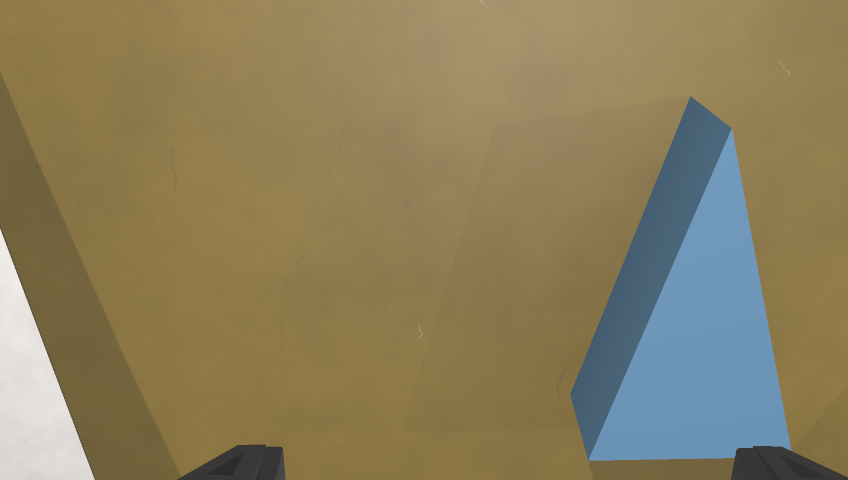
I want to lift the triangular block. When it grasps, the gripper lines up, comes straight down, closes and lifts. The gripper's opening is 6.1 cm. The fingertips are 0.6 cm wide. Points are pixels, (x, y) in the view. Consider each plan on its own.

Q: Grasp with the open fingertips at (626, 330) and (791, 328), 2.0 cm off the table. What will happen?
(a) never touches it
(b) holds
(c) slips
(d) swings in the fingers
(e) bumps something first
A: e

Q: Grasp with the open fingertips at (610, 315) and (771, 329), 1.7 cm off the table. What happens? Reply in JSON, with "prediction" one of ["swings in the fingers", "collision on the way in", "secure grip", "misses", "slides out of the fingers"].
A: {"prediction": "secure grip"}

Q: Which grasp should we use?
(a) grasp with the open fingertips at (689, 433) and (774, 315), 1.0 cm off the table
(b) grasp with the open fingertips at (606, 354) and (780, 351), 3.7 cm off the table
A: (b)

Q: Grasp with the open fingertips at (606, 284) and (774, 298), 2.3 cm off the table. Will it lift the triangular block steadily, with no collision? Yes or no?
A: Yes

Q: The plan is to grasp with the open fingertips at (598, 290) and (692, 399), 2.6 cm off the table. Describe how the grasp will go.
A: A finger hits the triangular block on the way in.

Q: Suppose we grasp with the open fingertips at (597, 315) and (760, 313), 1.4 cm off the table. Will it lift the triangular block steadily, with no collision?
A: Yes.

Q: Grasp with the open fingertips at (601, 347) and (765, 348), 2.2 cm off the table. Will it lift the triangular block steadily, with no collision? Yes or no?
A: Yes

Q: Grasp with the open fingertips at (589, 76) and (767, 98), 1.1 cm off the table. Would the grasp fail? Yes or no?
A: Yes

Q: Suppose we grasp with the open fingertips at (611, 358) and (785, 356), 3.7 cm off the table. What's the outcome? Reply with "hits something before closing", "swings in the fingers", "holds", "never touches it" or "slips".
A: holds
